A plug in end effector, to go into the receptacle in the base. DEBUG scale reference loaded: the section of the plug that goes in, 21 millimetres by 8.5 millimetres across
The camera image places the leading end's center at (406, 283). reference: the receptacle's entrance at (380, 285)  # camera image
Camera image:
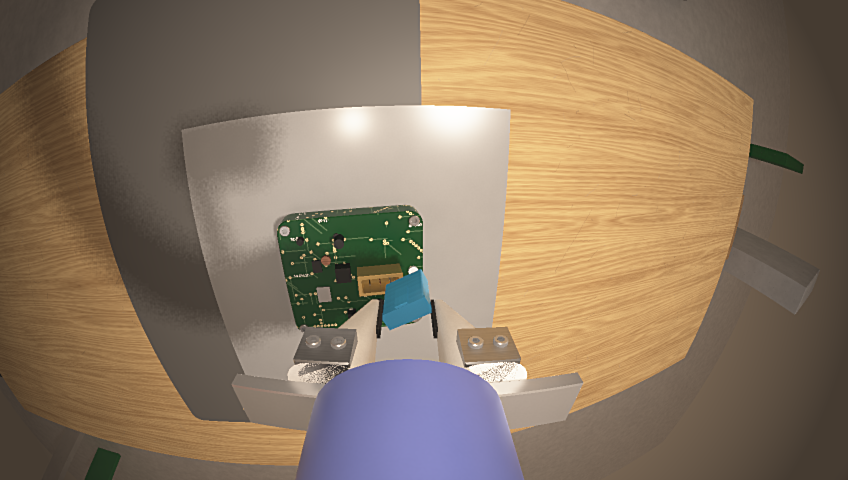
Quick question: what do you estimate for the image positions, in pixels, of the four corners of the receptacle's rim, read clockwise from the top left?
(361, 280), (399, 276), (399, 289), (362, 293)

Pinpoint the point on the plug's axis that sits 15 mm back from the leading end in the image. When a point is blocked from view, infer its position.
(406, 298)

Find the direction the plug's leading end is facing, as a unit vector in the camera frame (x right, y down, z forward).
[-0.05, -0.37, 0.93]

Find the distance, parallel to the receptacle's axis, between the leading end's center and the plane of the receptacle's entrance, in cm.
1.29 cm

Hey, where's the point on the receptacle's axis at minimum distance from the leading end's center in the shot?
(383, 297)

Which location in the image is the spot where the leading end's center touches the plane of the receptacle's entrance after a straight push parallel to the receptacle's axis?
(402, 271)

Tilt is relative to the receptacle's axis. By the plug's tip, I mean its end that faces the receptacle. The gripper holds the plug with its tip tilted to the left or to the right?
The tip is tilted to the right.

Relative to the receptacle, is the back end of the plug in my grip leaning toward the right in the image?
No

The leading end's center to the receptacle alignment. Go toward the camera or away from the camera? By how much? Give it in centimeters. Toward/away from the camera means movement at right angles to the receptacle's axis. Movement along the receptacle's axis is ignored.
0.47 cm away

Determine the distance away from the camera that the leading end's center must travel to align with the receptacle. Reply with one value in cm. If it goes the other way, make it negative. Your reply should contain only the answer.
0.47

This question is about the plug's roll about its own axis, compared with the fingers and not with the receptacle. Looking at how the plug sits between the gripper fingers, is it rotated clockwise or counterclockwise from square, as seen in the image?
Counterclockwise

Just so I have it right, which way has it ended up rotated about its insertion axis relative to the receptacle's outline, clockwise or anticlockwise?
Anticlockwise

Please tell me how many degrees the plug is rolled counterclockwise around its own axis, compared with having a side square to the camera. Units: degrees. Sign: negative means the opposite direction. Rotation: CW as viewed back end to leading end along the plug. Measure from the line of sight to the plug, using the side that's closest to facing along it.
28

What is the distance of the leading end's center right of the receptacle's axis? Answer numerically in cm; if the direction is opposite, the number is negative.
1.40

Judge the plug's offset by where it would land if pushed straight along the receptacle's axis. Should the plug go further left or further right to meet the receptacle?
left
